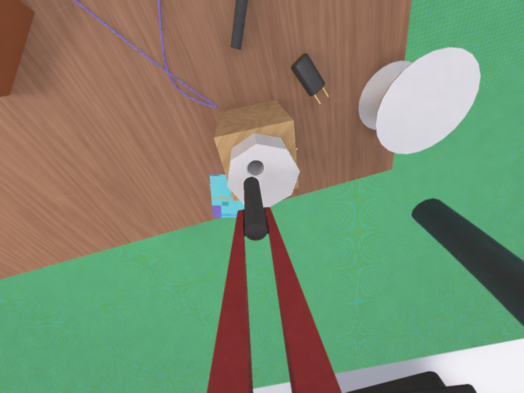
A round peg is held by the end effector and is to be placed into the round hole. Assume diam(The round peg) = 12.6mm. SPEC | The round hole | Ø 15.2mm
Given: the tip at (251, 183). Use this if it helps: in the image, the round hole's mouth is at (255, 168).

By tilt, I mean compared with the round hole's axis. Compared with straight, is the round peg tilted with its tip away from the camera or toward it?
It's tilted with its tip away from the camera.
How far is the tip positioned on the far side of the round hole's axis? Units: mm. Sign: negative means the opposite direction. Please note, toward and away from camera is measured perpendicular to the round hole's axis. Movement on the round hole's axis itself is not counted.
+1.7
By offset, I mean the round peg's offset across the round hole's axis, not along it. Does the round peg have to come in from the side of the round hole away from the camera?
Yes
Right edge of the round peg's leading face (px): (259, 182)
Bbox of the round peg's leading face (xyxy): [243, 176, 259, 190]
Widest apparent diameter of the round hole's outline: 17 px
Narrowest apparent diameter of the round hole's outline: 15 px
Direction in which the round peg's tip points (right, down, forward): [-0.06, -0.52, 0.85]
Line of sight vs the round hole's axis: 27°
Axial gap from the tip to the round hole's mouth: 22.3 mm
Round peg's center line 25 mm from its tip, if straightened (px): (253, 201)
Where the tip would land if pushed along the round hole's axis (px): (249, 171)
